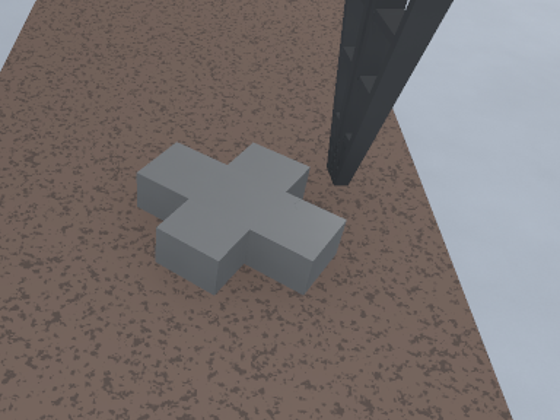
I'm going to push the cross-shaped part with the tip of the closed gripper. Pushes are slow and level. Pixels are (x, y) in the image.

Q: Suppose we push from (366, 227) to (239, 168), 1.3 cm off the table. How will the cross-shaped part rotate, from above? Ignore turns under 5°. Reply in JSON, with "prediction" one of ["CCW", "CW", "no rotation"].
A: {"prediction": "CCW"}
